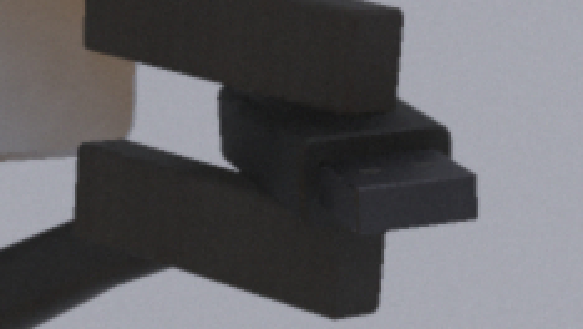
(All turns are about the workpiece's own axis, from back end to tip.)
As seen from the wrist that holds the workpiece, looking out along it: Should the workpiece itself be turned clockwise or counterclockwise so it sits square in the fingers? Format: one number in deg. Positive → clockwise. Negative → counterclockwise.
-8

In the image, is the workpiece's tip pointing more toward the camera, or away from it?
toward
